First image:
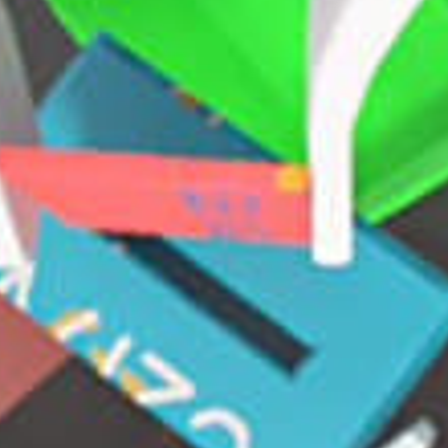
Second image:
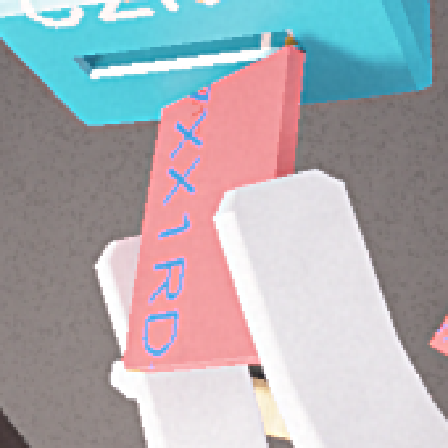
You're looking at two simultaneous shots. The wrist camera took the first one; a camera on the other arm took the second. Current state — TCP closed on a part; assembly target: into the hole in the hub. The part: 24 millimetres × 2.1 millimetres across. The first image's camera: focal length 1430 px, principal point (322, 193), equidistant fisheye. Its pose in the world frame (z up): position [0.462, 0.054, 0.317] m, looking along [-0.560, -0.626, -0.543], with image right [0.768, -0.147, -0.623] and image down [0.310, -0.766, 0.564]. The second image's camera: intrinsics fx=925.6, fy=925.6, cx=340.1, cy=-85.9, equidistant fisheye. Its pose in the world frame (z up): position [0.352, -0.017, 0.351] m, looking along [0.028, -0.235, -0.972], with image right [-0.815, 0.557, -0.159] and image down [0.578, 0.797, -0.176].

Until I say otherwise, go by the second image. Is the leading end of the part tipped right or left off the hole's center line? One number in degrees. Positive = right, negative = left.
1.9
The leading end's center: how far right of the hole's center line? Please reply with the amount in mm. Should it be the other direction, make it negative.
5
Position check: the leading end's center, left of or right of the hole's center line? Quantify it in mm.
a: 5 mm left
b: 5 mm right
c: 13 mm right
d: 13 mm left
b
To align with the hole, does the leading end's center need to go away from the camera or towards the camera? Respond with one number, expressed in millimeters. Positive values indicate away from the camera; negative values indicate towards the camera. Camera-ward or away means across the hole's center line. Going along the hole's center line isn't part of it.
-2
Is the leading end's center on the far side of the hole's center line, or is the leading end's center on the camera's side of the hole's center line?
Far side
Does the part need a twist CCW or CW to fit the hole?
It needs a 32.2° twist CW.
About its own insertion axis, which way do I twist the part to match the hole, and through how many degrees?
Clockwise, through 32.2 degrees.
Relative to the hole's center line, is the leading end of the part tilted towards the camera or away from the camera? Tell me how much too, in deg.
3.7° towards
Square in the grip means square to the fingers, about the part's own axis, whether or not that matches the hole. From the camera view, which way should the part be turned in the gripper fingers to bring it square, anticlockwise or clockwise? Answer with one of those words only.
anticlockwise
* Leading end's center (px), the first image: (194, 225)
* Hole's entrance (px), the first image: (198, 284)
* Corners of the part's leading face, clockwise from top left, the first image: (74, 205), (319, 223), (317, 245), (72, 226)
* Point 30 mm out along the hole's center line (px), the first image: (130, 248)
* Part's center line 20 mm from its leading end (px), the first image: (169, 193)
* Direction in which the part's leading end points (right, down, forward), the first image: [0.02, 0.15, 0.99]
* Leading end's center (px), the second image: (228, 82)
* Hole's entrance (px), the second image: (184, 55)
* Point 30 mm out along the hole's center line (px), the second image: (153, 320)
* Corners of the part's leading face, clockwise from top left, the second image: (162, 107), (289, 43), (304, 51), (177, 113)
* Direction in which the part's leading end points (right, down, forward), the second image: [0.06, -0.79, 0.61]
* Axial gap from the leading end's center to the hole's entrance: 1 mm
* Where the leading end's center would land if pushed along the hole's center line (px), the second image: (229, 72)
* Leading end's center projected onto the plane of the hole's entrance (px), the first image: (197, 226)
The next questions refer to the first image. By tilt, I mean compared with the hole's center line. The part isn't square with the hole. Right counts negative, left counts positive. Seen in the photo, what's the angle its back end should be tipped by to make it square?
4.1°
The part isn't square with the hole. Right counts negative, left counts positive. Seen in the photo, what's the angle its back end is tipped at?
-4.1°
